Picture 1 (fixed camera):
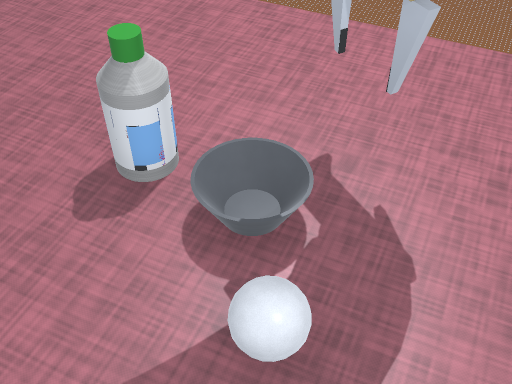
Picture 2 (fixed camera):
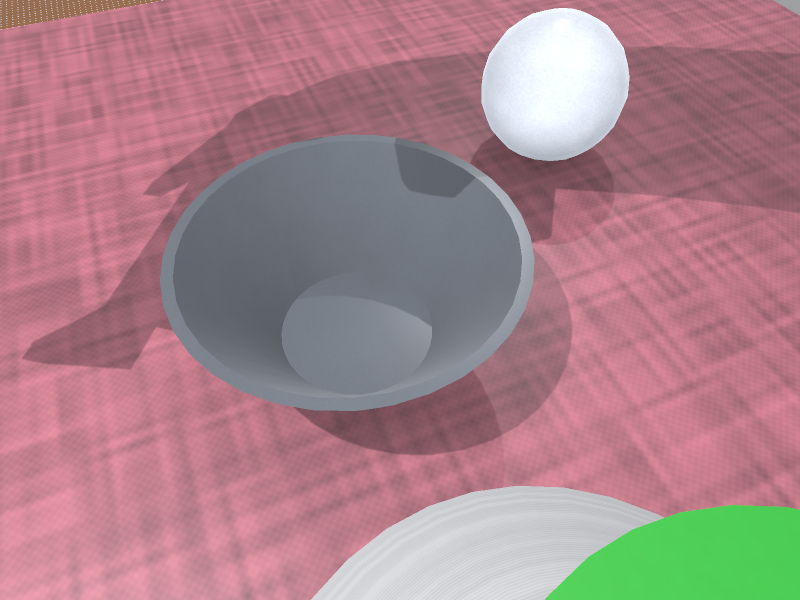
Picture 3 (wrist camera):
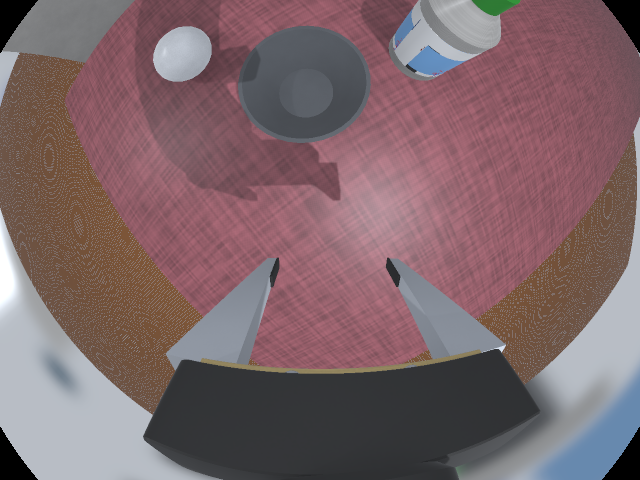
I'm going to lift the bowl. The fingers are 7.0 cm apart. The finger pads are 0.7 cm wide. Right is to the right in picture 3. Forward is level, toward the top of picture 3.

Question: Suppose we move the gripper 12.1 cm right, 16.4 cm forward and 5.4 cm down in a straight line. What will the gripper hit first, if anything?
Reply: The bottle
